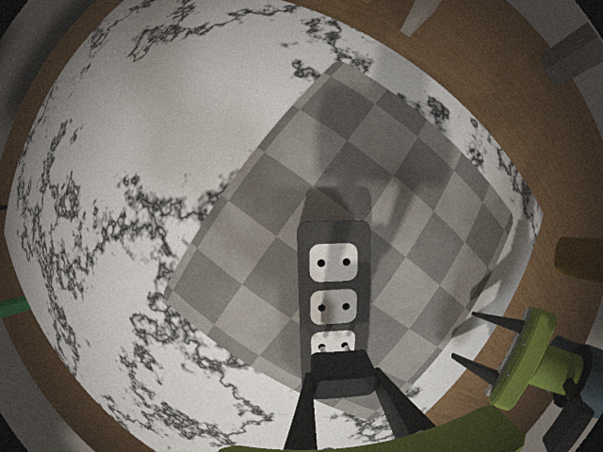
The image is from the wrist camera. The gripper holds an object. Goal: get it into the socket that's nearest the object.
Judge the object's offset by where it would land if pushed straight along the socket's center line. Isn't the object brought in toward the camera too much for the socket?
Yes

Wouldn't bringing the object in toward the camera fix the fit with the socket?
No

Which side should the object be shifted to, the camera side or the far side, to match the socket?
The far side, 2.5 mm.
